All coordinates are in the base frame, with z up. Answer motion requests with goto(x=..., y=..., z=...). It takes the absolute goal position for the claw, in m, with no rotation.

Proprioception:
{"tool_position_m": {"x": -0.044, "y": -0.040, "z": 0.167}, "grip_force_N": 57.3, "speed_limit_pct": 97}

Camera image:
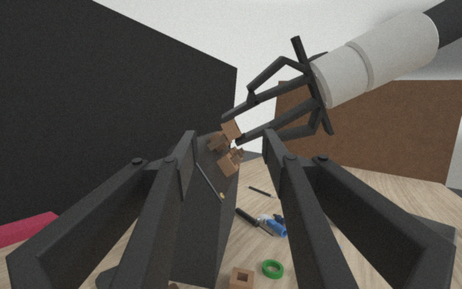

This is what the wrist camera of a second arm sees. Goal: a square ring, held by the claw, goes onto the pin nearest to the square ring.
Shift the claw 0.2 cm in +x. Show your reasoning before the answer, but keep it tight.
Now at {"x": -0.044, "y": -0.040, "z": 0.167}
Move by {"x": 0.002, "y": 0.000, "z": 0.000}
x: -0.044 + 0.002 = -0.042
y: -0.040 + 0.000 = -0.040
z: 0.167 + 0.000 = 0.167
=> goto(x=-0.042, y=-0.040, z=0.167)
